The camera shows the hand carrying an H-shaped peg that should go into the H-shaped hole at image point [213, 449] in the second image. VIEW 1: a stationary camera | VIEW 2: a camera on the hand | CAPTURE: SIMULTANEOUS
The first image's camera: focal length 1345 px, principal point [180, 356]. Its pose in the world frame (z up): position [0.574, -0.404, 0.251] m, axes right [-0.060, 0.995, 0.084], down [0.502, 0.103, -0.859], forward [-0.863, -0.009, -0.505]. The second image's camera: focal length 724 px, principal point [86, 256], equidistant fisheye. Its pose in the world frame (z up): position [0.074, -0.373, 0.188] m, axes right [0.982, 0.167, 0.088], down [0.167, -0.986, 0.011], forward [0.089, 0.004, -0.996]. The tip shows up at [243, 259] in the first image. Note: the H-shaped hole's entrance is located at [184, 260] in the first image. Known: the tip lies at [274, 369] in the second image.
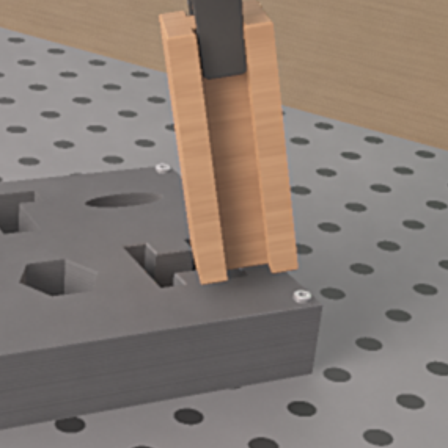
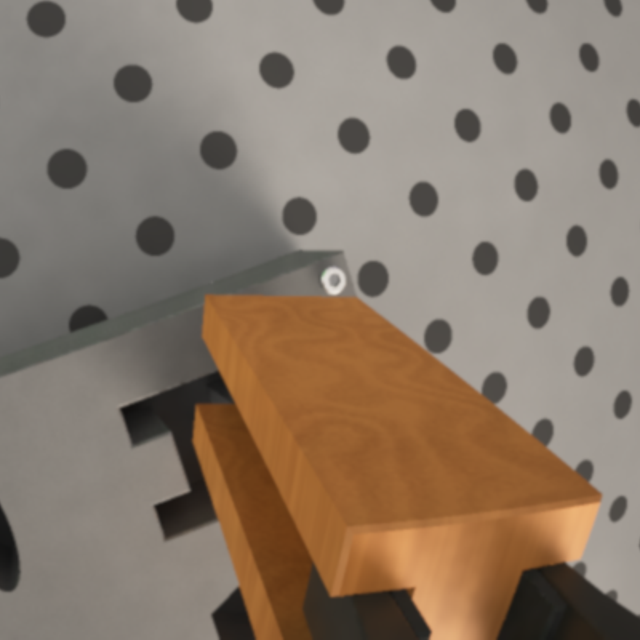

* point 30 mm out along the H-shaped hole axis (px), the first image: [191, 186]
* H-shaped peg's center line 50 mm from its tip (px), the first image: [227, 128]
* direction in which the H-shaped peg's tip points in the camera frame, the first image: [0.13, 0.88, 0.46]
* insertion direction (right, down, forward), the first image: [-0.08, 0.86, 0.51]
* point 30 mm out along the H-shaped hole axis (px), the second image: [252, 490]
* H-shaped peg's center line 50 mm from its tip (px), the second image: [350, 481]
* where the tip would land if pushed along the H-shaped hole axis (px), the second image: [264, 364]
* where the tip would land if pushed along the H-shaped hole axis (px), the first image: [241, 276]
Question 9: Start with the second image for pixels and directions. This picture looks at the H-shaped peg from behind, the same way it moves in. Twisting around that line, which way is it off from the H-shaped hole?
Clockwise.
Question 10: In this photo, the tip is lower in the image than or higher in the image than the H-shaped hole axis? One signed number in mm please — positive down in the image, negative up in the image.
-19.7
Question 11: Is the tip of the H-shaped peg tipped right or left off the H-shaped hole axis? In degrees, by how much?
right, 4°
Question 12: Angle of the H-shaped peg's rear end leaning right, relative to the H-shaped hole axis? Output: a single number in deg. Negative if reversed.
-4
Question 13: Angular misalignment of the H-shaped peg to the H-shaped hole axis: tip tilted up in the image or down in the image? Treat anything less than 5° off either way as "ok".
up
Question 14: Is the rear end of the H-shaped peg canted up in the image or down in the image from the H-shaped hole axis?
down
